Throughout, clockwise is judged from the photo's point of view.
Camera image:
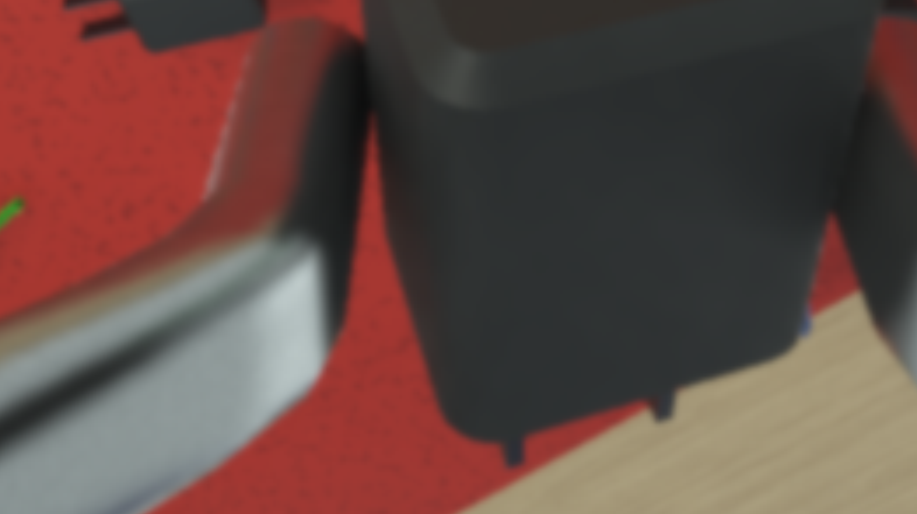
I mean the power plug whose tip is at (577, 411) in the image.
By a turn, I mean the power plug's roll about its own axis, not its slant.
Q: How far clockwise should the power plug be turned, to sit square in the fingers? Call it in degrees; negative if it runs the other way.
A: 17
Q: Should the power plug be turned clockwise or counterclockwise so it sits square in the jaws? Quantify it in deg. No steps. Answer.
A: 17 degrees clockwise
